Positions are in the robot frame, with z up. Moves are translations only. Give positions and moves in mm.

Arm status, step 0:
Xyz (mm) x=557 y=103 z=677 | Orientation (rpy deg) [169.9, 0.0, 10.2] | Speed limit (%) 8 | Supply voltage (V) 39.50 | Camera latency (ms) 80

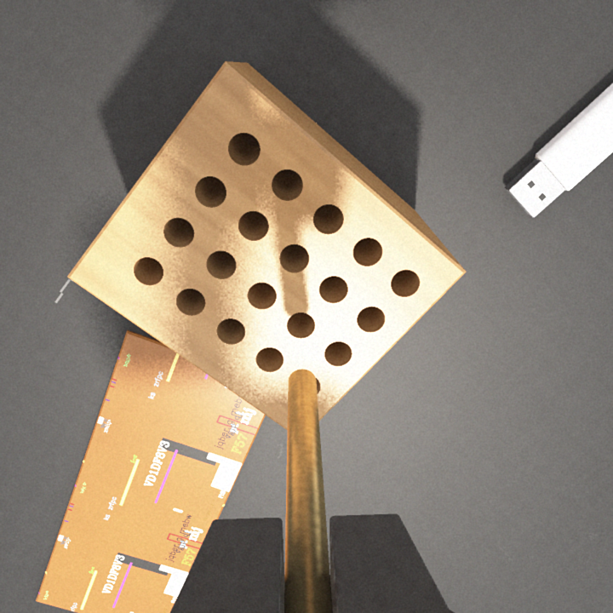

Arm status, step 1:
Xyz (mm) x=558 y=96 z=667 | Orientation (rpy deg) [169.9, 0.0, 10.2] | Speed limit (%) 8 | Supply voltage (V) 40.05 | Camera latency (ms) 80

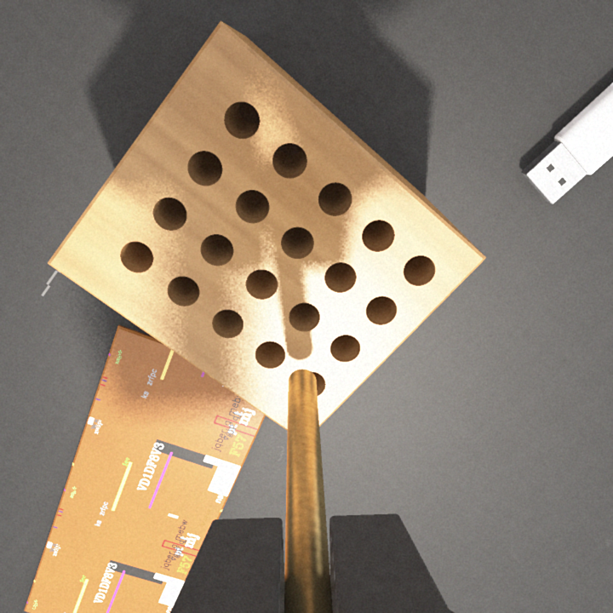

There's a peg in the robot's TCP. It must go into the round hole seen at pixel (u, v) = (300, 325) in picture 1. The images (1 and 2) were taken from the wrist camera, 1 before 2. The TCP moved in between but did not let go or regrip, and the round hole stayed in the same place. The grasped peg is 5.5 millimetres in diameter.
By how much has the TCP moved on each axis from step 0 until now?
x=1 y=-7 z=-10
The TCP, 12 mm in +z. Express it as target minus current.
x=0 y=0 z=12
